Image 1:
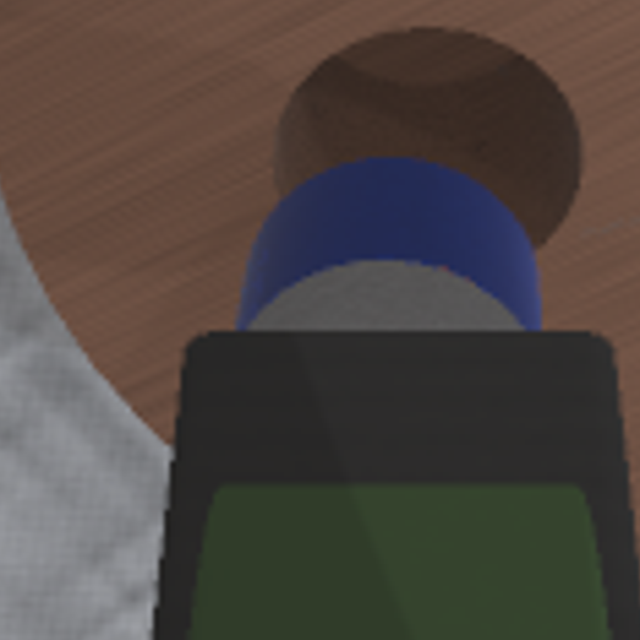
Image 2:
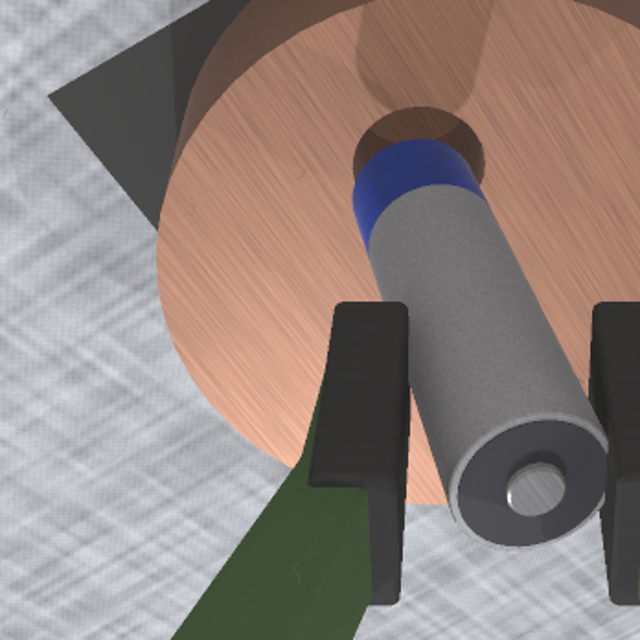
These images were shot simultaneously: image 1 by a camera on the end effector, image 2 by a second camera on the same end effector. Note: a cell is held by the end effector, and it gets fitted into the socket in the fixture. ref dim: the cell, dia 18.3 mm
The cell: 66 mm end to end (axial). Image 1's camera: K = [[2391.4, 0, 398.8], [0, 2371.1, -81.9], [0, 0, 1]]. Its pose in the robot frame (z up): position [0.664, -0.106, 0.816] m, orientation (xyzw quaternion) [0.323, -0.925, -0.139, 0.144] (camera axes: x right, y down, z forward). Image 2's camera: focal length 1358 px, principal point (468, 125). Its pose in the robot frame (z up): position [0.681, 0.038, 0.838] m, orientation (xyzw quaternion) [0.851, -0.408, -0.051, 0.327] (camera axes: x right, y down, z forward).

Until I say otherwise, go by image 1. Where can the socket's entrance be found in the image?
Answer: (427, 161)

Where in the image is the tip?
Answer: (391, 288)

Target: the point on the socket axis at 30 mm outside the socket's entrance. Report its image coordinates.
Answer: (429, 454)

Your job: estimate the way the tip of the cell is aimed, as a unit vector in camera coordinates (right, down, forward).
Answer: [0.02, -0.31, 0.95]

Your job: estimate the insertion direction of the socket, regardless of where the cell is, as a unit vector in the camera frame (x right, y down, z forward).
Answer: [0.01, -0.45, 0.89]

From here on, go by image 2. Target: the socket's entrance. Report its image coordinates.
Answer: (419, 166)

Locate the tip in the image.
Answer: (413, 193)

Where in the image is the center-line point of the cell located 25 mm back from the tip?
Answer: (450, 283)

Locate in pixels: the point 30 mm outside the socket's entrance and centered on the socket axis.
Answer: (429, 271)

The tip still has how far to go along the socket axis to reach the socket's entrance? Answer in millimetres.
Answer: 12.5 mm

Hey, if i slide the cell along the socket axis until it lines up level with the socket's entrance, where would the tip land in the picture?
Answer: (410, 153)

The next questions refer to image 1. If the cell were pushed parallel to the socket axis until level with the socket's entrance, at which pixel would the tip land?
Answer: (393, 178)

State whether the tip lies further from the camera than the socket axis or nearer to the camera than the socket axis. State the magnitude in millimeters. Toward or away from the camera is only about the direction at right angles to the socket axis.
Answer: 1.4 mm further

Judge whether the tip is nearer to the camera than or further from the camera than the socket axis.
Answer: further

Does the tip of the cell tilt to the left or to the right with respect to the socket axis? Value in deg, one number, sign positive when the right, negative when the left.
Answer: 1

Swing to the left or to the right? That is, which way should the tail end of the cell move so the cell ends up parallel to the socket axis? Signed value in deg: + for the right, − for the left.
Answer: 1

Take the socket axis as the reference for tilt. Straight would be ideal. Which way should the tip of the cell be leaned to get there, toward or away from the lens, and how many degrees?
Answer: Toward the lens, 9°

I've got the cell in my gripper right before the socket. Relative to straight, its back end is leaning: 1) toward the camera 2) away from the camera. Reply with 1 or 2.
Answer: 1
